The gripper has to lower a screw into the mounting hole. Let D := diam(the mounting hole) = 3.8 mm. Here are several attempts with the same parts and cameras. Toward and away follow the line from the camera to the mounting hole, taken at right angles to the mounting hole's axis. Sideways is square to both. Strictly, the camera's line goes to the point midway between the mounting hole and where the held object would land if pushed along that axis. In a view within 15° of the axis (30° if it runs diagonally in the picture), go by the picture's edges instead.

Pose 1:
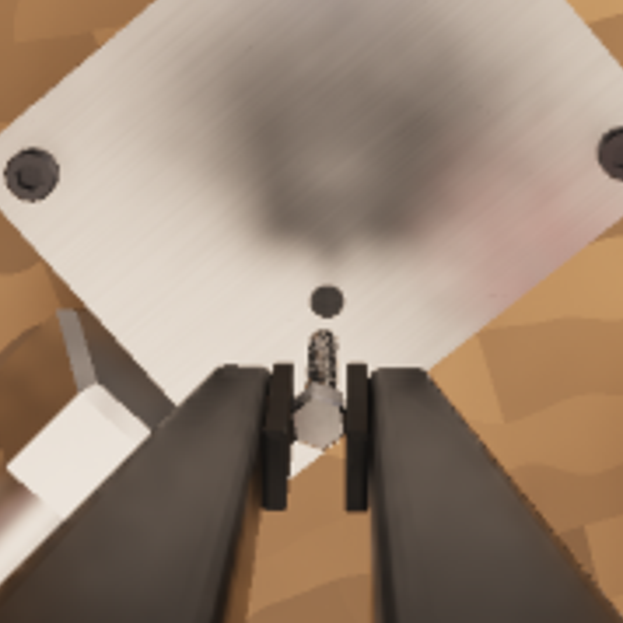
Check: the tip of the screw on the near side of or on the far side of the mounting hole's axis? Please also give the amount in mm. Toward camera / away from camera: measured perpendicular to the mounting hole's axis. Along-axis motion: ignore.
0.0 mm
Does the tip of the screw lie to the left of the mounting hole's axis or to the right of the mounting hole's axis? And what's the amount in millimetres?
0.0 mm
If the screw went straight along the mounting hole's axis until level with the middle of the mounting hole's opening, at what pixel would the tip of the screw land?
x=326, y=301

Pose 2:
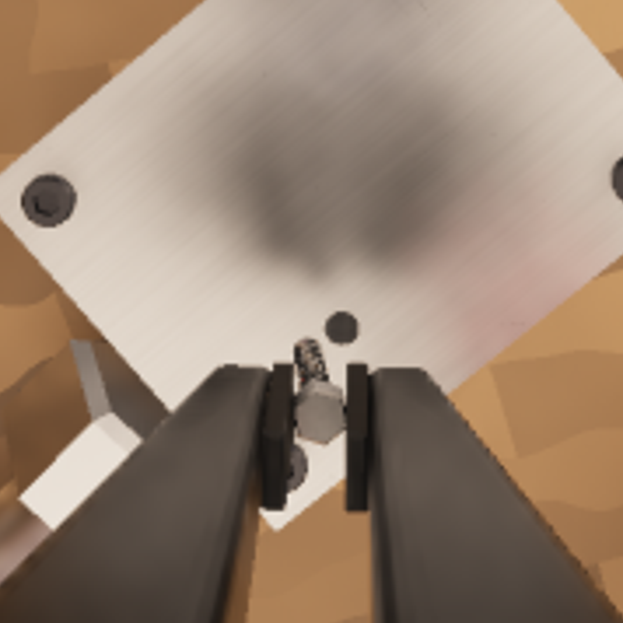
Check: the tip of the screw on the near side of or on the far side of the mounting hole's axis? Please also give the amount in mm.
near side, 1.3 mm
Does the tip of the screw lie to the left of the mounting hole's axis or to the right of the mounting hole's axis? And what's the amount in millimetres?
left, 3.4 mm
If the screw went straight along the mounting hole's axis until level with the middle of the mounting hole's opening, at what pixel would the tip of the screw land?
x=311, y=314

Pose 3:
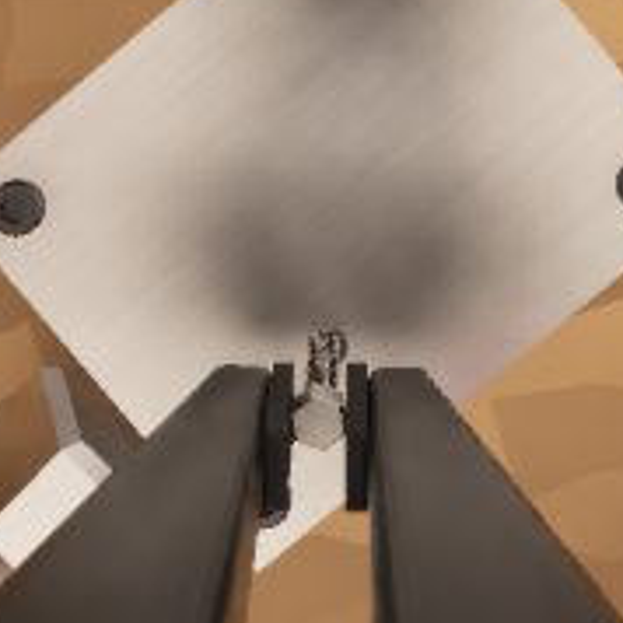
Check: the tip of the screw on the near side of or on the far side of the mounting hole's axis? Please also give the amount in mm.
near side, 0.9 mm
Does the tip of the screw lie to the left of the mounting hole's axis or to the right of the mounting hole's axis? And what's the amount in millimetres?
left, 0.6 mm
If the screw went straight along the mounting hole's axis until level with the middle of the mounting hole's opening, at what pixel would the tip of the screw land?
x=324, y=338

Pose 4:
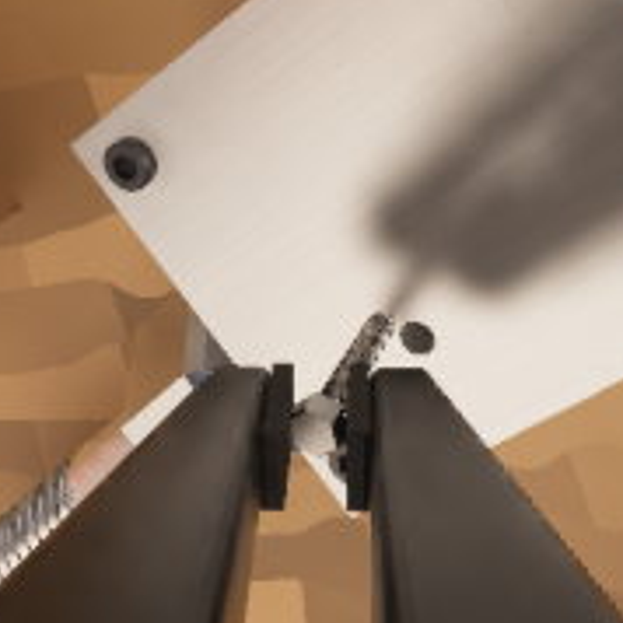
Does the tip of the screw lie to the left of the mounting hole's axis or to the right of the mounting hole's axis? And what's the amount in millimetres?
left, 3.6 mm
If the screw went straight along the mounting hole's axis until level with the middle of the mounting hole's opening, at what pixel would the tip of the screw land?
x=386, y=317

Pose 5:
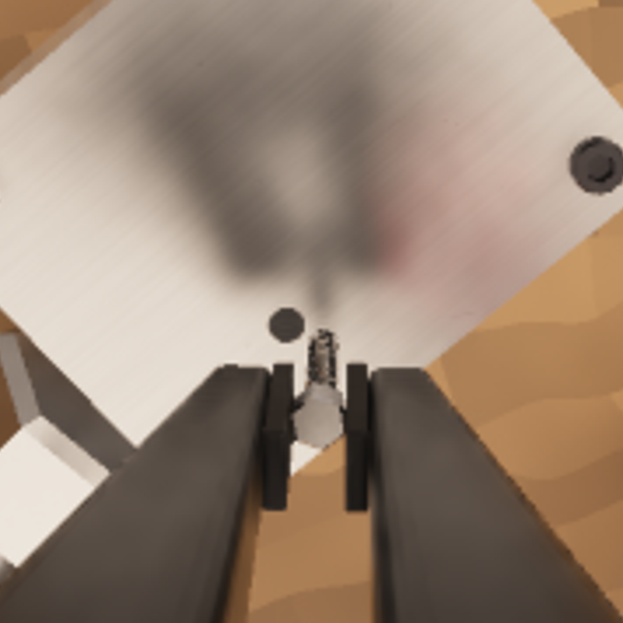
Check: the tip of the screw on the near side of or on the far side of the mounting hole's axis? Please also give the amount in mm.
far side, 0.5 mm
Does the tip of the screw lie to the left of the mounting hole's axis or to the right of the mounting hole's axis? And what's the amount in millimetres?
right, 3.7 mm
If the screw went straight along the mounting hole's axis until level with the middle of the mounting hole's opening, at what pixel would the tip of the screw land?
x=322, y=327

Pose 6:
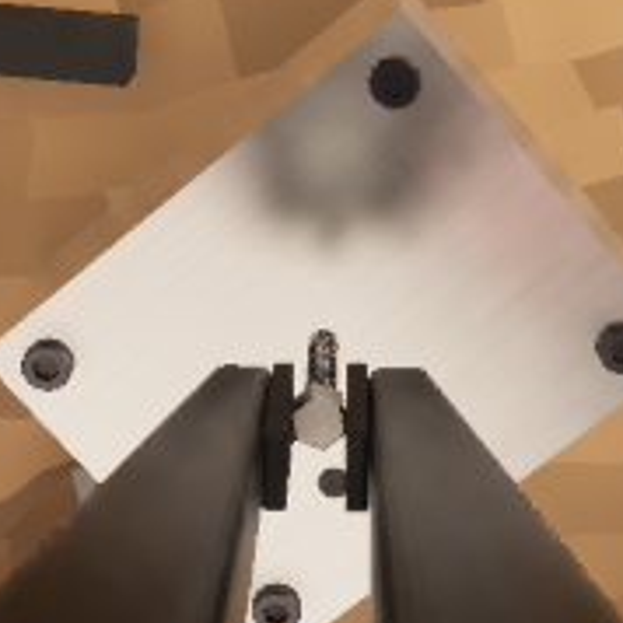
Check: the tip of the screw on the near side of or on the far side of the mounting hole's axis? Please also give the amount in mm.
near side, 22.2 mm
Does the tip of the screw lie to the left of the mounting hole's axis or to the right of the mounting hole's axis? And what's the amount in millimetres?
left, 1.8 mm
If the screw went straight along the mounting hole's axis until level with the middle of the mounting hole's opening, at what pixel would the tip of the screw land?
x=327, y=294

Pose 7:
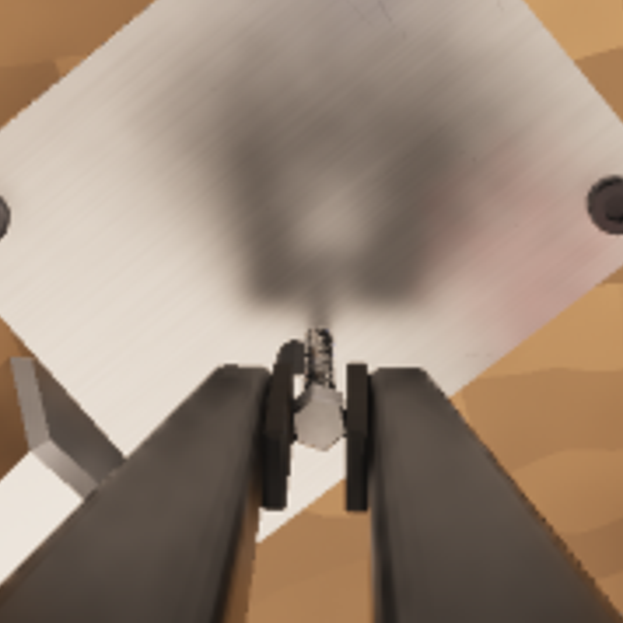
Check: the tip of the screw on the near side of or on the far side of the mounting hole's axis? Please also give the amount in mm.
near side, 2.6 mm
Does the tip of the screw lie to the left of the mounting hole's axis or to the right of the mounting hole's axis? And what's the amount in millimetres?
right, 2.2 mm
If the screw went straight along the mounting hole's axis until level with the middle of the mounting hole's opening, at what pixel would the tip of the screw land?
x=319, y=335

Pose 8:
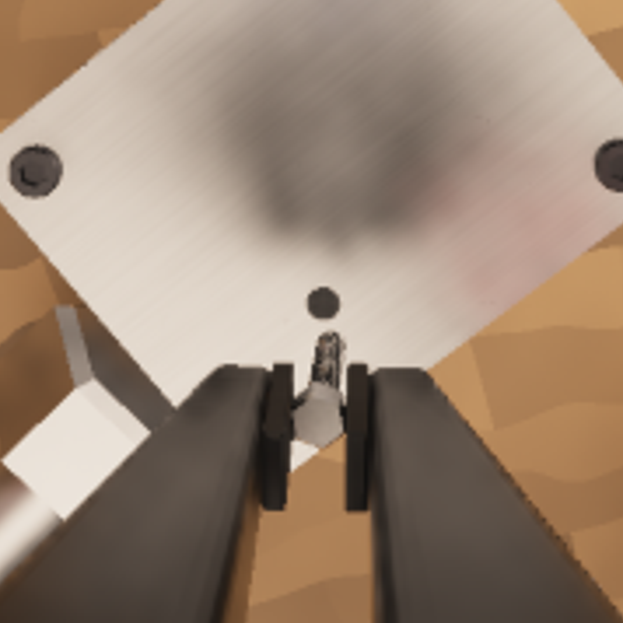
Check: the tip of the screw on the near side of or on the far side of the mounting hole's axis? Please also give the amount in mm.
near side, 0.7 mm
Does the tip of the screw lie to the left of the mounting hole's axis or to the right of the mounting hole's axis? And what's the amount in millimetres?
right, 1.1 mm
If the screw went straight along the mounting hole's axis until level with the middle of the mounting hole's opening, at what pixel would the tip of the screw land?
x=334, y=298
